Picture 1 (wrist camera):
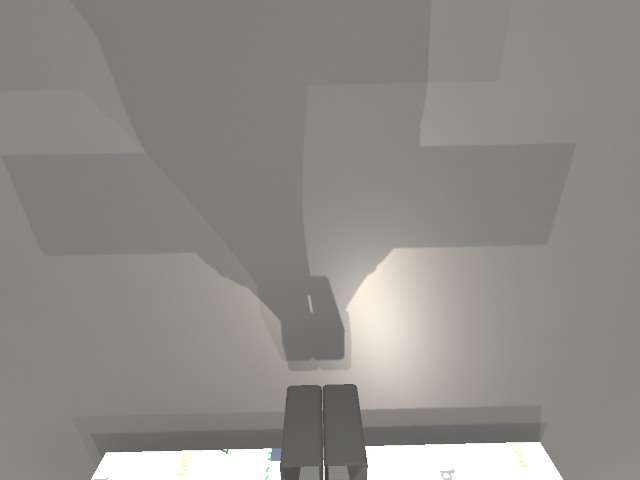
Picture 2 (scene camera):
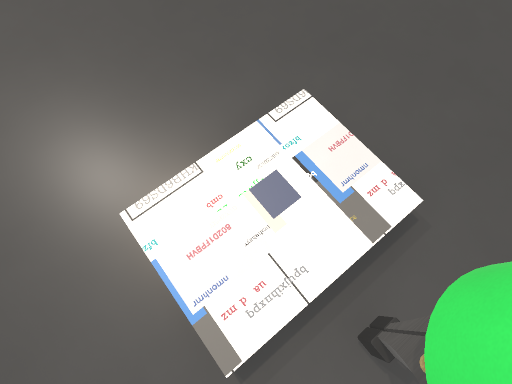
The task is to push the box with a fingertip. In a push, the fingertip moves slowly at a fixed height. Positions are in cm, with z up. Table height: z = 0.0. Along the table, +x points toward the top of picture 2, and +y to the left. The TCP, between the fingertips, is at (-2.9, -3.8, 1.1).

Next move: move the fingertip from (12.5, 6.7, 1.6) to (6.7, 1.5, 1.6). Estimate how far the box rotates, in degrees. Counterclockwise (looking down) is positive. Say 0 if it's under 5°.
-9
